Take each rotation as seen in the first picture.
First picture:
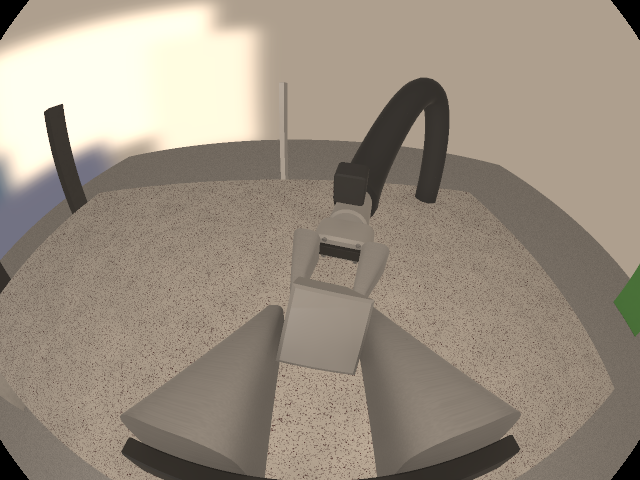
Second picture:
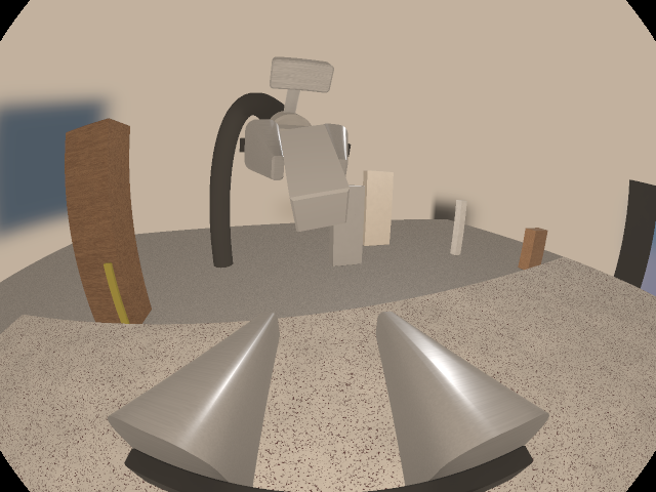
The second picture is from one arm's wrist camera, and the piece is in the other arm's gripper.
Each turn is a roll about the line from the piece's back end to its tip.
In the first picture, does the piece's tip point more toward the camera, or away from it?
Away
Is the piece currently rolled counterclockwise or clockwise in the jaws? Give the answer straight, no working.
Clockwise
